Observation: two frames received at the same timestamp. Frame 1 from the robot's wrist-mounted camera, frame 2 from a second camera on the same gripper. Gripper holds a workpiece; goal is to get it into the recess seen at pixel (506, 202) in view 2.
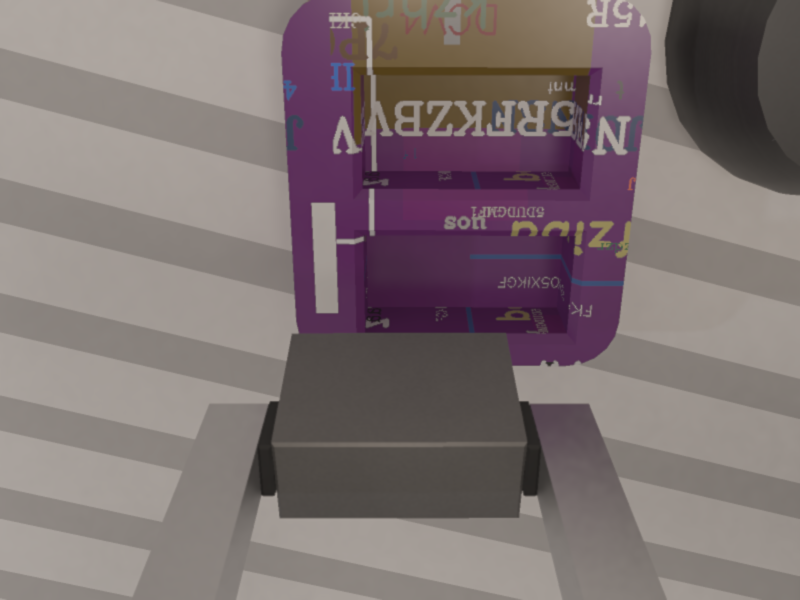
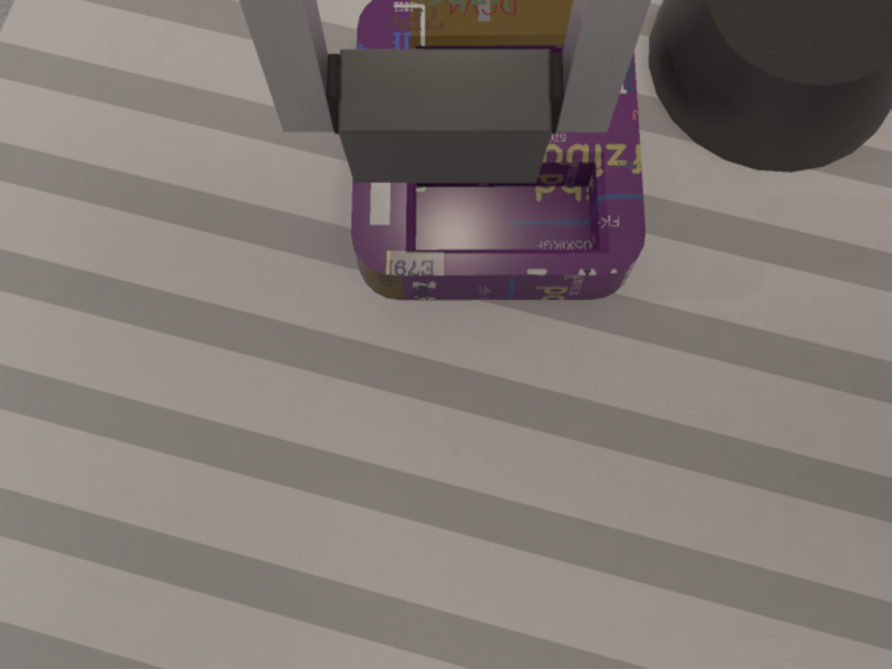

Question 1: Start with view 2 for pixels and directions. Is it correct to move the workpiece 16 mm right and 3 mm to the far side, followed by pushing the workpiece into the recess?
No. Tilt the workpiece's rear end 8° to the far side, pivoting on its leading end. Then make that move, and slide it straight in.
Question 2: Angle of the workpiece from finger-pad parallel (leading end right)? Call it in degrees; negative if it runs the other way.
0
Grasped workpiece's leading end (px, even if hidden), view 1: (398,367)
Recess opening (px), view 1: (468,289)
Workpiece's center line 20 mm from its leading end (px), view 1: (399,434)
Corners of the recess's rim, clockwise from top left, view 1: (362,238), (577,239), (568,337), (364,336)
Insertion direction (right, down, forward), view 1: [0.01, -0.41, 0.91]
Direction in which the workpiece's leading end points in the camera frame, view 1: [0.00, -0.54, 0.84]
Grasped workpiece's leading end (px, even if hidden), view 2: (444,146)
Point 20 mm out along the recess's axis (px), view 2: (510,168)
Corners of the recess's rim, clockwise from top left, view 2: (414,159), (597,158), (601,246), (413,246)
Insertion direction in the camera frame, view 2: [0.01, 0.27, 0.96]
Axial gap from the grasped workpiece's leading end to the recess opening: 35 mm
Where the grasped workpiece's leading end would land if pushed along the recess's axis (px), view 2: (446,209)
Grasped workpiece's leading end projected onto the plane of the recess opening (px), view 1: (400,296)
